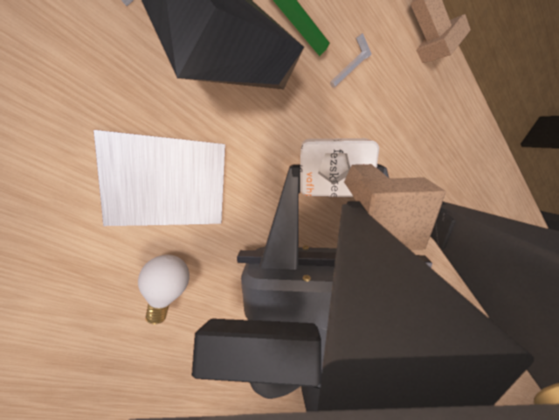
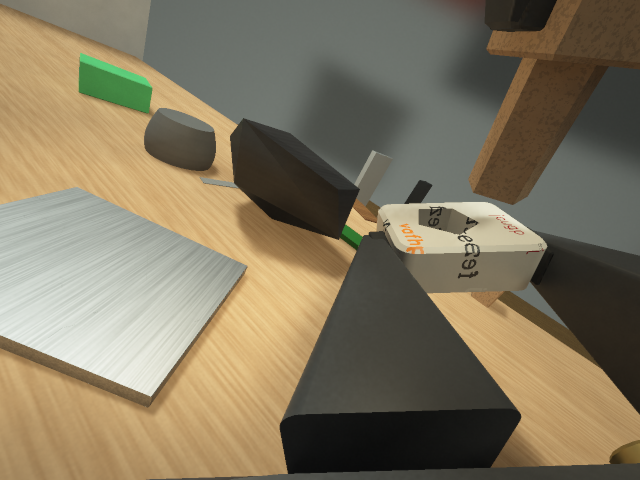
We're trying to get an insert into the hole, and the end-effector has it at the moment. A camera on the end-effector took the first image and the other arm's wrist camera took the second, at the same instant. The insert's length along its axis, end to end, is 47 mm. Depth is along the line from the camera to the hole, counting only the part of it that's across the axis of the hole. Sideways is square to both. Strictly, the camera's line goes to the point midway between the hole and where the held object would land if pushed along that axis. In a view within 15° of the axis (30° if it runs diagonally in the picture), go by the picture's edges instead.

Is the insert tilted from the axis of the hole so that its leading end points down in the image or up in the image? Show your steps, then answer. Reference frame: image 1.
Leading end at [359, 177]
30 mm back along its center line: [382, 202]
If it were straight, that would be at [376, 195]
The difference has a component of 7.5 px down in the image
At about 2.28 px/mm, that's 7.5 / 2.28 = 3.3 mm
Its rear end leans asin(3.3 / 30) = 6° that way, so its leading end points up in the image
=> Up
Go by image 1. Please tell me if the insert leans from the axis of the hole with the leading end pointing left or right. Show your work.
Leading end at [359, 177]
30 mm back along its center line: [382, 202]
If it were straight, that would be at [376, 195]
The difference has a component of 7.5 px right
At about 2.46 px/mm, that's 7.5 / 2.46 = 3.0 mm
Its rear end leans asin(3.0 / 30) = 6° that way, so its leading end points left
=> Left
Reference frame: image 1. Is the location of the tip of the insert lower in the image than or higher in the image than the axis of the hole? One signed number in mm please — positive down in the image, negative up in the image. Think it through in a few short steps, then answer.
Leading end at [359, 177], hole at [335, 167]
Gap along the axis ≈ 10.7 mm
Pushed straight in, it lands at [355, 172]
Its miss has a component of 4.0 px down in the image
Scale that way ≈ 1.72 px/mm
Offset = 4.0 / 1.72 = 2.3 mm
=> 2.3
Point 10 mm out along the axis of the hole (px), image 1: [337, 172]
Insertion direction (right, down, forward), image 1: [0.09, -0.39, 0.92]
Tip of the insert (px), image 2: [495, 190]
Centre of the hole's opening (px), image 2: [445, 219]
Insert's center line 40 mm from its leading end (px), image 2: [587, 18]
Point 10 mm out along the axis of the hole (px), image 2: [452, 190]
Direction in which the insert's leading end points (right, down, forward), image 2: [-0.08, 0.79, 0.61]
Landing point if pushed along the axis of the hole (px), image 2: [484, 221]
